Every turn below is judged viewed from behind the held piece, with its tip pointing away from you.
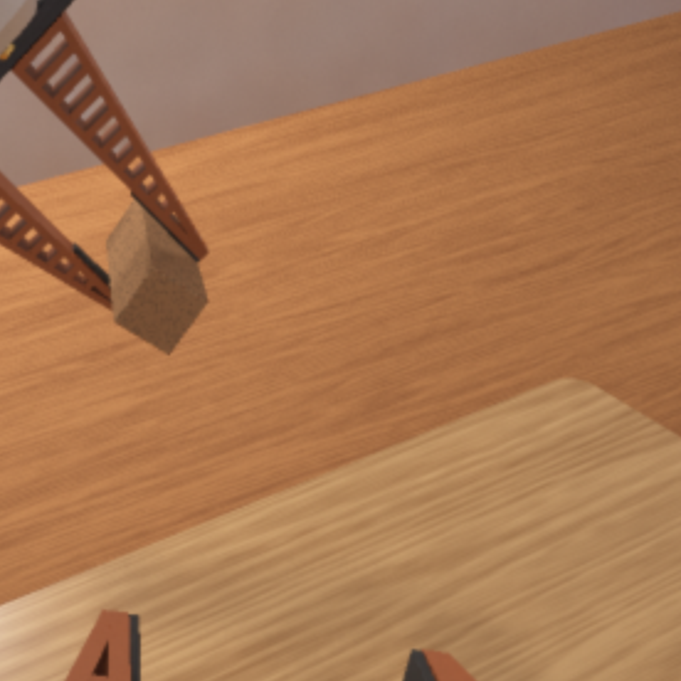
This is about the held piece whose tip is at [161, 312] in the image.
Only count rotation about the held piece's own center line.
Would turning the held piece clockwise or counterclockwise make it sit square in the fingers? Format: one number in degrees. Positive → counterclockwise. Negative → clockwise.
13
